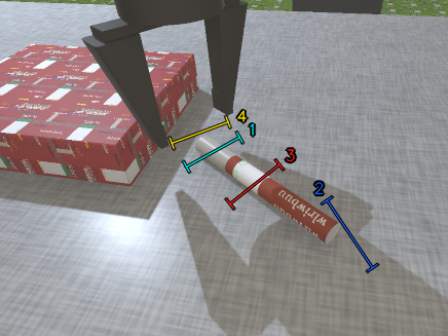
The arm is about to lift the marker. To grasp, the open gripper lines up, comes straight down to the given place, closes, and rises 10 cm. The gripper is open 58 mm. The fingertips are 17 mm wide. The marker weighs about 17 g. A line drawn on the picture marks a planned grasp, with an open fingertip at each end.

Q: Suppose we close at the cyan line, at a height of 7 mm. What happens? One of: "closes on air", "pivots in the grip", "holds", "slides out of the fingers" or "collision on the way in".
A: holds
